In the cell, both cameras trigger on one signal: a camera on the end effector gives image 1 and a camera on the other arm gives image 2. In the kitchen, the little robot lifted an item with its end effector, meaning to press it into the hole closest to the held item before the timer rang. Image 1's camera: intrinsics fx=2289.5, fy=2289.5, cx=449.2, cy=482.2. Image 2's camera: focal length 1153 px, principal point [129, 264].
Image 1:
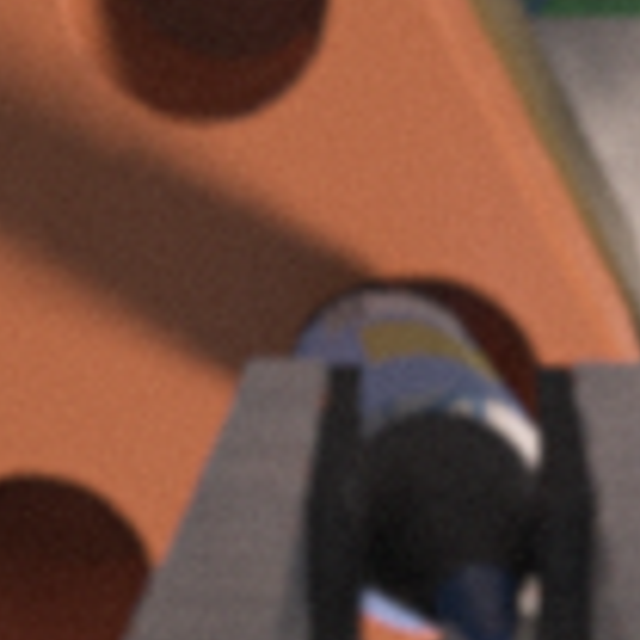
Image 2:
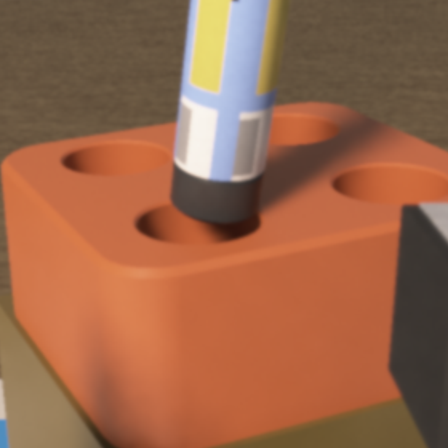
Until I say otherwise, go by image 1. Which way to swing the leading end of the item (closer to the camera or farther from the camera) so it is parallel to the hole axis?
closer
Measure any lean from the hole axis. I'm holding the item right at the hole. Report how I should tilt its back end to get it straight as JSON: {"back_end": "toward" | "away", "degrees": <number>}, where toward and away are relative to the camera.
{"back_end": "away", "degrees": 8.1}
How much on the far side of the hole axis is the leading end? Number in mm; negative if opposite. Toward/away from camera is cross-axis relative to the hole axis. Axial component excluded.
-2
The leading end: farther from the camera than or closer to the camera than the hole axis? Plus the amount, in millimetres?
2 mm closer
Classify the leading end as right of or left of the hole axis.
left
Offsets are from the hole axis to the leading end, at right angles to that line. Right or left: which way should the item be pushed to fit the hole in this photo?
It should be pushed to the right.
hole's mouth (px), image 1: [417, 393]
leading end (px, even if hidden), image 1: [377, 370]
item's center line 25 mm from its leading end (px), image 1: [398, 419]
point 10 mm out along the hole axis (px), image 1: [415, 427]
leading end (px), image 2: [213, 205]
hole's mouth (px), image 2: [198, 219]
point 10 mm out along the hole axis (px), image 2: [197, 168]
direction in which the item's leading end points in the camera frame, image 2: [-0.08, 0.86, 0.50]
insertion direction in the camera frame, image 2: [0.04, 0.92, 0.40]
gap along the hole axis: 1 mm
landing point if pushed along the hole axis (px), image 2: [213, 212]
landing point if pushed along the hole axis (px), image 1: [377, 366]
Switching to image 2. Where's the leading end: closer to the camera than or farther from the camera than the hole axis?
farther
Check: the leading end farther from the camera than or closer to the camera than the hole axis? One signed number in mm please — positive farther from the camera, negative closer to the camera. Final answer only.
4
